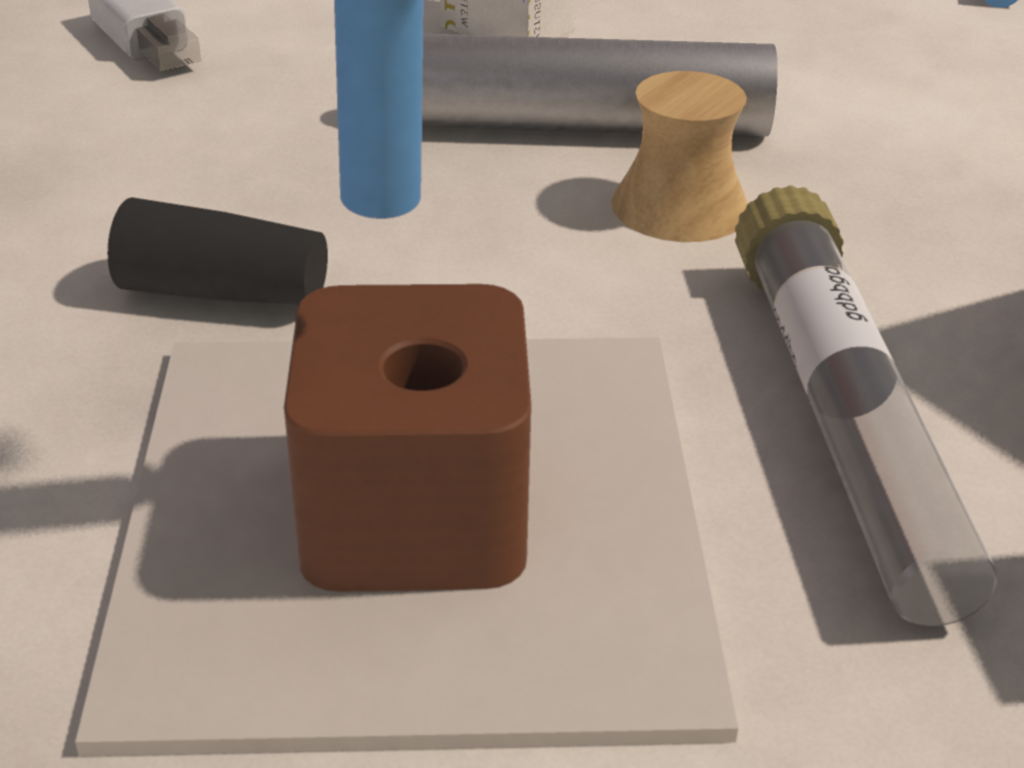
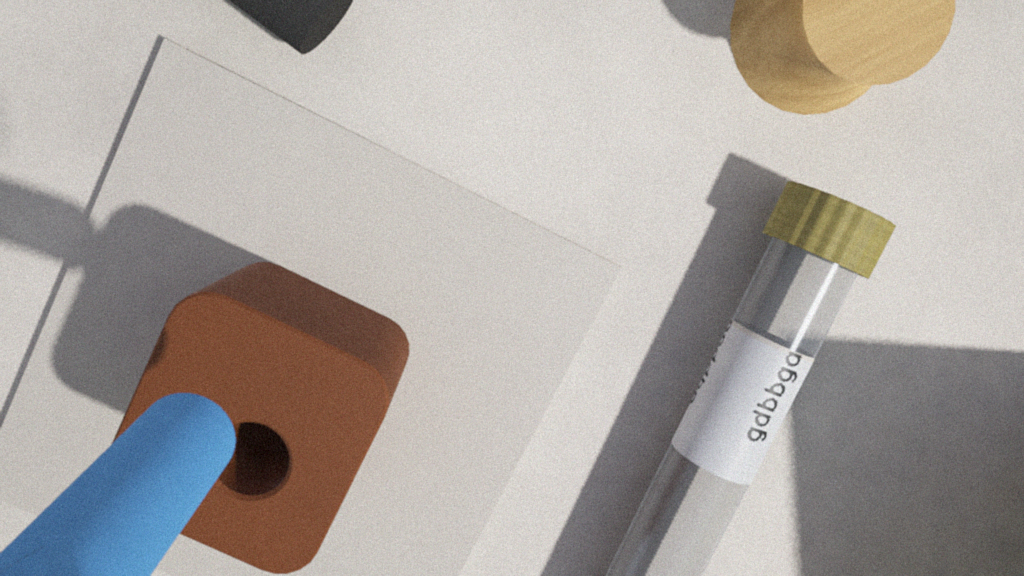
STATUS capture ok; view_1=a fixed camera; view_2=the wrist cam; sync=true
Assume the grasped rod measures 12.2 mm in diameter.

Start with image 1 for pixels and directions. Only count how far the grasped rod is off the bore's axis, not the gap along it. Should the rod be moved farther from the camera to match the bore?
No
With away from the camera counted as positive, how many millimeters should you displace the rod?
-11 mm
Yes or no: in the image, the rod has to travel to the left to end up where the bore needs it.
No
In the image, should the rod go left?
No
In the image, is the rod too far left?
Yes
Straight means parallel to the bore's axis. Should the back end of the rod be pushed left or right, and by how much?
Left, 2°
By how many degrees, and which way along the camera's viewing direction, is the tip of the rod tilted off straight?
4° away from the camera
